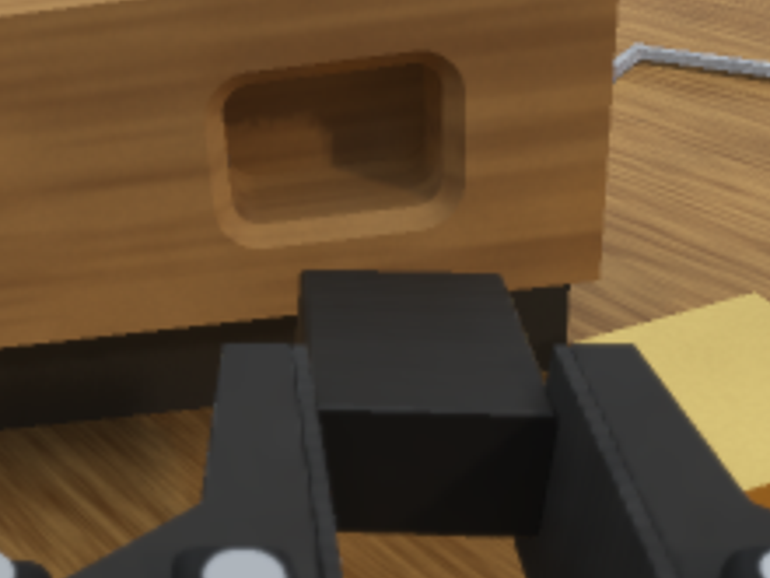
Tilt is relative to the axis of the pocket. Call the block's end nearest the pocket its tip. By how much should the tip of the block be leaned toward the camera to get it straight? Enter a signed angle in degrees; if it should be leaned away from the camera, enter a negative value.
6°

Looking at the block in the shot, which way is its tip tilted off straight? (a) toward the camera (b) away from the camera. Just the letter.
b

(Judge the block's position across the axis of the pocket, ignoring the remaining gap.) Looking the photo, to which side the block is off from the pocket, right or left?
Right

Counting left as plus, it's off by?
-1 mm

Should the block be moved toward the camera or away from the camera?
toward the camera

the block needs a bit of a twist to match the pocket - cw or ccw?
ccw
